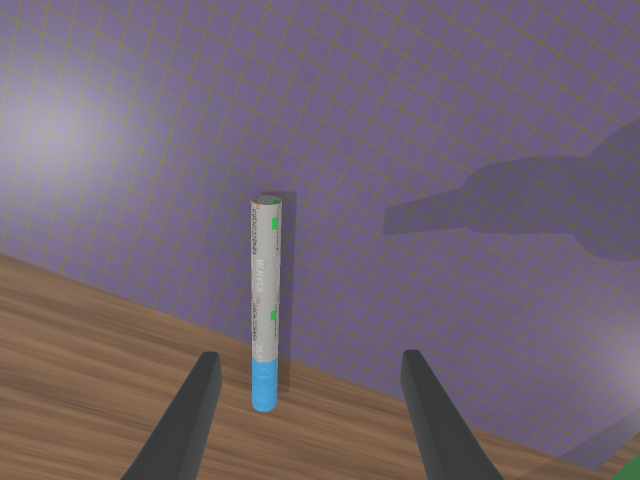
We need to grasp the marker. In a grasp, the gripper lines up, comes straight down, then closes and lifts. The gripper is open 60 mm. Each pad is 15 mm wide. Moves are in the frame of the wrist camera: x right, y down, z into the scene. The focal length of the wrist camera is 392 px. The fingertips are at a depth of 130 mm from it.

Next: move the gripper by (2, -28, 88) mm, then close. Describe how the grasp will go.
A finger hits the marker on the way in.

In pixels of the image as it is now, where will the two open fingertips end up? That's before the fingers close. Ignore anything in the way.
(264, 266) and (372, 265)

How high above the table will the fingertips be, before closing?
9 mm

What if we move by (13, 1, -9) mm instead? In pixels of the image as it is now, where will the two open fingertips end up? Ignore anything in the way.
(256, 379) and (450, 377)

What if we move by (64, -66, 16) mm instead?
(403, 176) and (561, 176)

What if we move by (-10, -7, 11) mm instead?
(201, 337) and (368, 335)

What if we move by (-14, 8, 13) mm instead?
(190, 378) and (355, 376)
